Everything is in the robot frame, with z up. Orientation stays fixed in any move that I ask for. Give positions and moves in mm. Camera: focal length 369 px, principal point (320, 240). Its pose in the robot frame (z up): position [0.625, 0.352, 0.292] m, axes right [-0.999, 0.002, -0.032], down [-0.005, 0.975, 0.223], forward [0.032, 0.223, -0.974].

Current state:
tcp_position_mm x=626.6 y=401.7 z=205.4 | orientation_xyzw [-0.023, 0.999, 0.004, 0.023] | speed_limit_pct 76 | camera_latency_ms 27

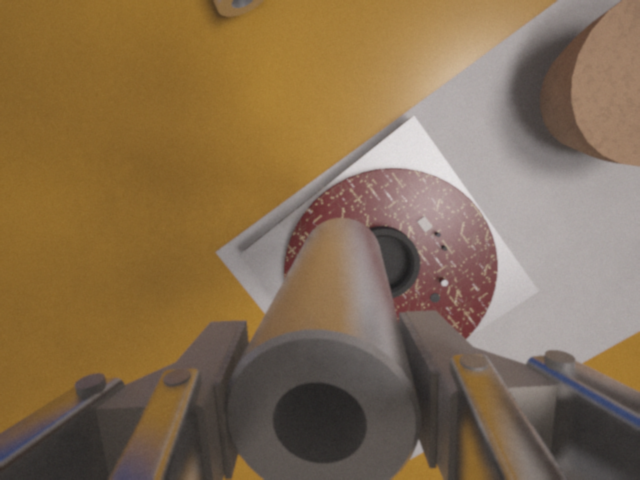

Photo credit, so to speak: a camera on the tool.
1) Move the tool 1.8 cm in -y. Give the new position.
x=626.6 y=383.7 z=205.4
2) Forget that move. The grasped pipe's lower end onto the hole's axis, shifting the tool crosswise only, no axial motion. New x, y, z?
x=594.7 y=431.0 z=205.4
